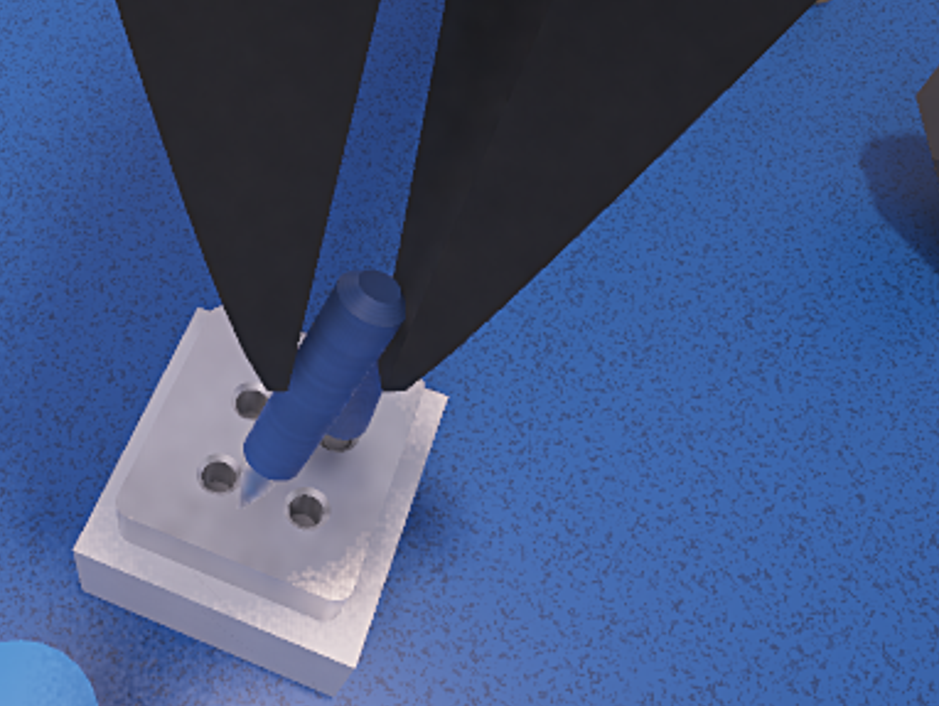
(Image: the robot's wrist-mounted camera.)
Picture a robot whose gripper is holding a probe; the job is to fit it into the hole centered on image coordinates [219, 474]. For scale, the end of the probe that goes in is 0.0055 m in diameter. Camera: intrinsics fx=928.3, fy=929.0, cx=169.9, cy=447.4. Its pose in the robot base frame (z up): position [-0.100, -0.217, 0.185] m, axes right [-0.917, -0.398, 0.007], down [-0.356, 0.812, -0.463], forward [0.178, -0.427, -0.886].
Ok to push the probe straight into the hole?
No. Swing the probe's back end 13.8° left and 11.1° toward the camera, pivoting on its tip. Shift the probe 0.0043 m left and 0.0100 m away from the camera. Then slide it straight in.
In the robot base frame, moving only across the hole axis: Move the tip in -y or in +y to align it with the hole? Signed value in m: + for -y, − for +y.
0.0087
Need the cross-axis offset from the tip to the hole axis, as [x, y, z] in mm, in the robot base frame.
[6.6, -8.7, 0.0]
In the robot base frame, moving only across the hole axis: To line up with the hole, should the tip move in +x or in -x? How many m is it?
+x, 0.0066 m
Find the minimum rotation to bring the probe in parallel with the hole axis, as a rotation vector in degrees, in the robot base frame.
[-14, 11, 0]
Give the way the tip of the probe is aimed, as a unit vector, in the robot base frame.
[0.19, 0.24, -0.95]
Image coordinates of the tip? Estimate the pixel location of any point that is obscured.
(239, 507)
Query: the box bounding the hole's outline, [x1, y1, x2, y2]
[201, 458, 236, 490]
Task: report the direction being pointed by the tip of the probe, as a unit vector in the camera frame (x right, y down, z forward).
[-0.27, 0.57, 0.78]
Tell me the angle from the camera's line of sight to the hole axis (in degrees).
26.2°
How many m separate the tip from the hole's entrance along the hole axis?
0.0092 m
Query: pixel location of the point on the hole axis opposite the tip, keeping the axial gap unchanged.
(222, 451)
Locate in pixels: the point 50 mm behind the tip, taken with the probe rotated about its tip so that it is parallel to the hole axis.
(270, 336)
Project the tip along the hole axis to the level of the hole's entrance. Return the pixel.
(235, 528)
